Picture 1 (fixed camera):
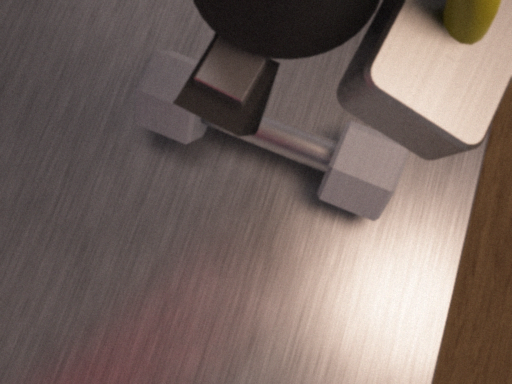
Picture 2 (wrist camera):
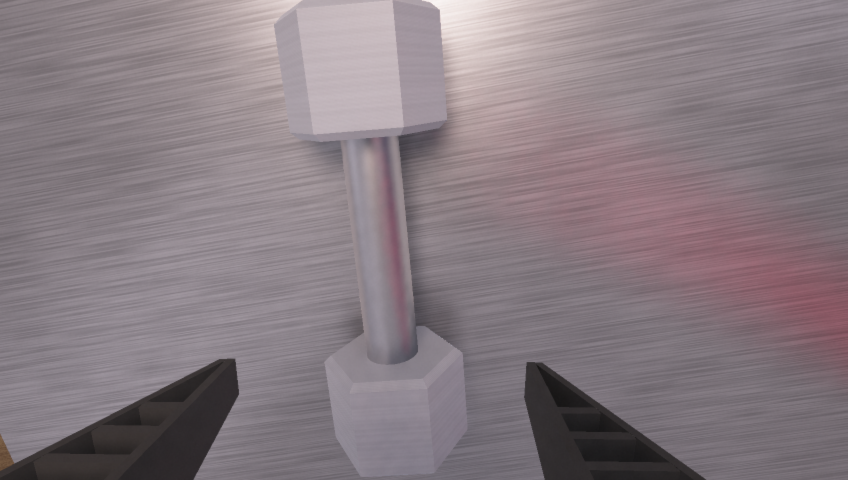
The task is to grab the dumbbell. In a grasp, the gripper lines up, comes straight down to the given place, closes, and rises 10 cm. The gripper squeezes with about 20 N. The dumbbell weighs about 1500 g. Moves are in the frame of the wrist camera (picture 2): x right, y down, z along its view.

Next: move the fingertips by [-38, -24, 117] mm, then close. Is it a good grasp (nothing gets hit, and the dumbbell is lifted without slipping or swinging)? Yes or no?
No

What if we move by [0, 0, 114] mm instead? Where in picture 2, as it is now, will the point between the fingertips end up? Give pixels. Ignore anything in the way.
[403, 305]

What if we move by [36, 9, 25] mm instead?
[532, 386]

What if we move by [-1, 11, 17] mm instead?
[383, 405]

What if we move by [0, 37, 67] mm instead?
[397, 433]
